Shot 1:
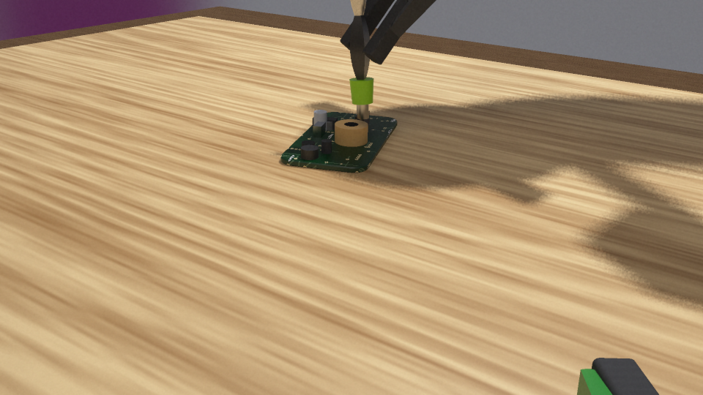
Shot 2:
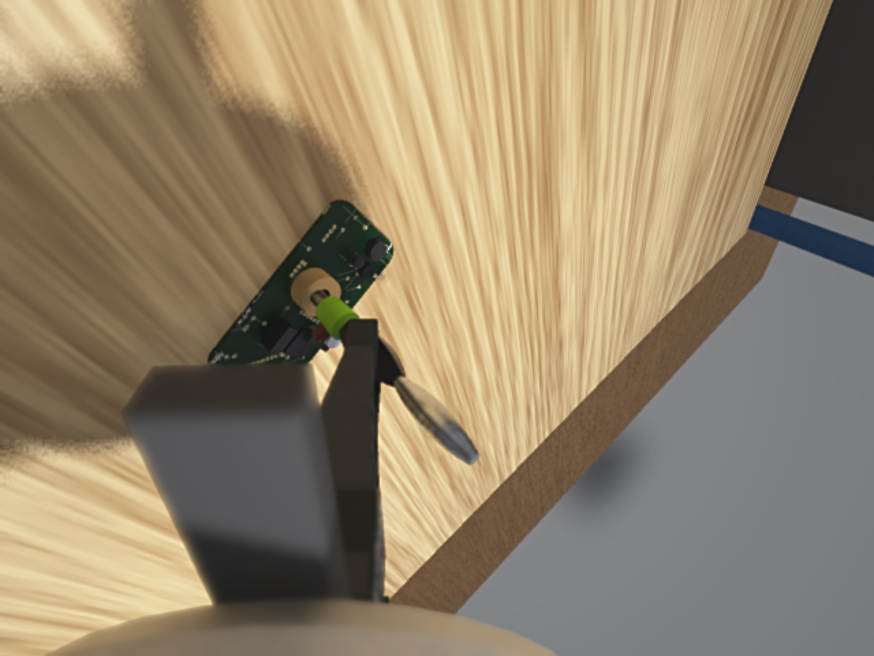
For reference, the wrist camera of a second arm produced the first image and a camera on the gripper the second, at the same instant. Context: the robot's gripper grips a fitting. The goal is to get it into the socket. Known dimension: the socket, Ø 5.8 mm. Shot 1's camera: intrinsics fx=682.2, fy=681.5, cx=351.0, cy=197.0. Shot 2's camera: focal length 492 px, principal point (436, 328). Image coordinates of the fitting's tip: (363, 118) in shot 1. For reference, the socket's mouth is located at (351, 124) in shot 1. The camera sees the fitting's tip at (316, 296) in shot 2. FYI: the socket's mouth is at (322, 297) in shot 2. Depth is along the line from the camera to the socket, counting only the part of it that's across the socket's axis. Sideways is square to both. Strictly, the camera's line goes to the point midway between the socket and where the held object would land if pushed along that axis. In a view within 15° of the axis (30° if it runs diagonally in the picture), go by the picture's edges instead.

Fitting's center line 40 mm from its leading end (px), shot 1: (359, 20)
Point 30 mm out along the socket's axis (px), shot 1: (353, 53)
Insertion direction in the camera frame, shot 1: [-0.02, 0.91, 0.41]
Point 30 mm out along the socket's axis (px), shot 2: (375, 346)
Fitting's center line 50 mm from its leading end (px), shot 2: (417, 400)
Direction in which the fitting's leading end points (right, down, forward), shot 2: [-0.65, -0.58, 0.49]
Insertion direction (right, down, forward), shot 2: [-0.65, -0.51, 0.57]
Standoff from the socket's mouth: 3.1 mm
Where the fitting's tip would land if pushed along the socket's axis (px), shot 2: (311, 291)
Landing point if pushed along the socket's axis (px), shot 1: (362, 125)
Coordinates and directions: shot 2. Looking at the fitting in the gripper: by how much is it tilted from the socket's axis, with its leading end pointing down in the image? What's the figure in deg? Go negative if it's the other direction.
-3
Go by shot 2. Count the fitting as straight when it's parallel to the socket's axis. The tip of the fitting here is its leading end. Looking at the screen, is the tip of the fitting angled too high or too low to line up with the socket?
Too high
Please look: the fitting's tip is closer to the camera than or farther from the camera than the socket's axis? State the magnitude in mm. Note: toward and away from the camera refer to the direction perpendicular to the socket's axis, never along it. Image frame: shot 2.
Closer, 4.9 mm
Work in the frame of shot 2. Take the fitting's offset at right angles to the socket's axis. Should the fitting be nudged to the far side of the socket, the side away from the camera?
Yes
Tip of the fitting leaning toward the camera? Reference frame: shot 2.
Yes
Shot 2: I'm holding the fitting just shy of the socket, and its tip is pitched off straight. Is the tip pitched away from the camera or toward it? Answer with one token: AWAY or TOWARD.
TOWARD
